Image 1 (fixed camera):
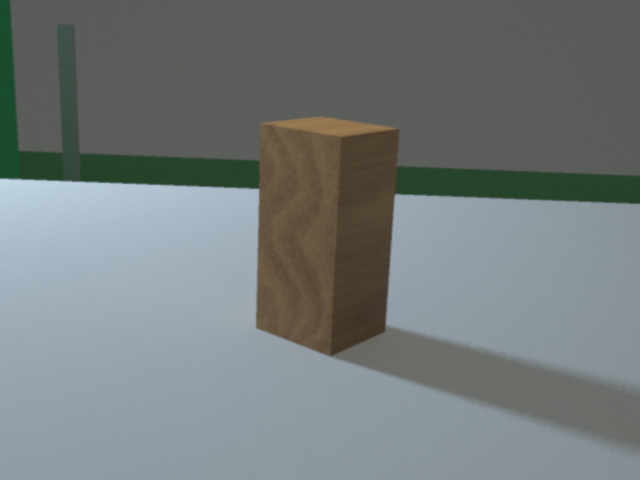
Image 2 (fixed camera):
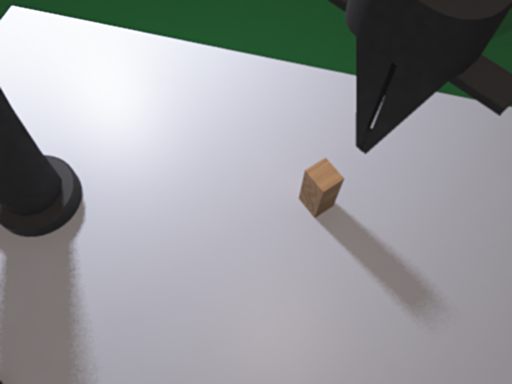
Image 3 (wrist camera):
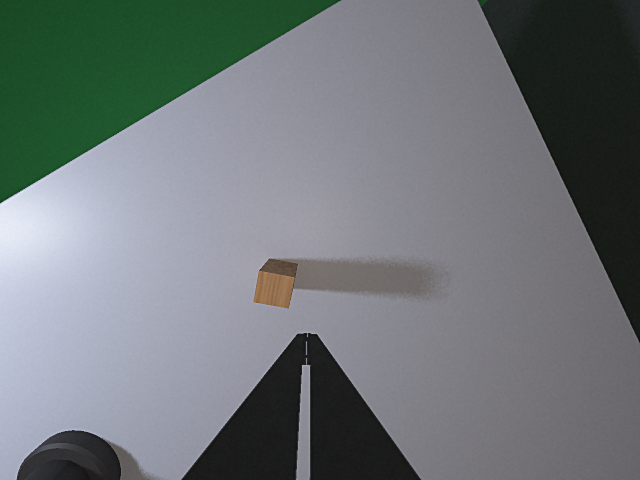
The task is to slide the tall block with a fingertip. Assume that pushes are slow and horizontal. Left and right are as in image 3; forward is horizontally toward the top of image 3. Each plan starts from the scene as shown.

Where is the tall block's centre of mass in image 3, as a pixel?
(278, 280)

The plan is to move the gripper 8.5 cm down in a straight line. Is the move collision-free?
Yes

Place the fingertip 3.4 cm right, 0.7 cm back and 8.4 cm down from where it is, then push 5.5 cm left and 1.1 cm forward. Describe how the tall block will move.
It starts to tip over.

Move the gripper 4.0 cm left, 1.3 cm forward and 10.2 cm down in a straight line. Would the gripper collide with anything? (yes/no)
yes
